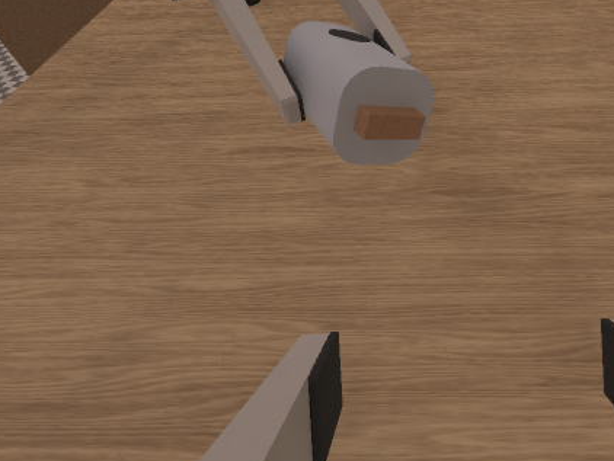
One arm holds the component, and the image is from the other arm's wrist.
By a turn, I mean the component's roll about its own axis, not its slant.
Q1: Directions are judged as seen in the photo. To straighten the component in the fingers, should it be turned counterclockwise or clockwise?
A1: counterclockwise

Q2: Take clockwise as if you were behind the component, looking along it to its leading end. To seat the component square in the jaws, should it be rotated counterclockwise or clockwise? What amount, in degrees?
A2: clockwise, 24°

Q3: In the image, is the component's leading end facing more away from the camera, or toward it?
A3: toward

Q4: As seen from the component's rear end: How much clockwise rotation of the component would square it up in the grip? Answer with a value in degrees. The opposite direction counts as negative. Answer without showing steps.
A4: 24
